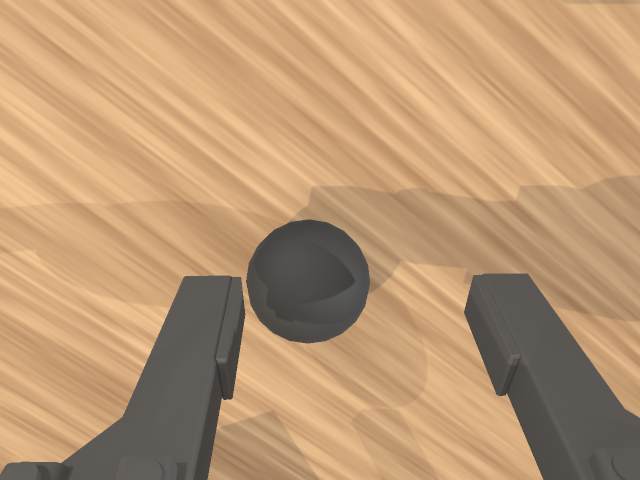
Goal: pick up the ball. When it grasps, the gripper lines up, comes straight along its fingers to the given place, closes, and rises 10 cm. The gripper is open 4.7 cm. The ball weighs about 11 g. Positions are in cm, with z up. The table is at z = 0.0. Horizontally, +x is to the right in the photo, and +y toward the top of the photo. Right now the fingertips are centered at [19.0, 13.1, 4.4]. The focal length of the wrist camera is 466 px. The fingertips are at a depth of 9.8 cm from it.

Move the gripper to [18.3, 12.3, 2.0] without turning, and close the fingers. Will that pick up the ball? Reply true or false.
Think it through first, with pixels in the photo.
Open fingertips: [229, 291] and [408, 290]
Their height above the table: 2.0 cm
Way in: clear.
The fingers overlap it by 1.3 cm from their tips.
Width at the pads: 3.1 cm
Once gripped, the pads press on it about 10° from head-on.
Weight: about 11 g
Center of mass: [308, 281]
The pads can hold that.
Answer: true
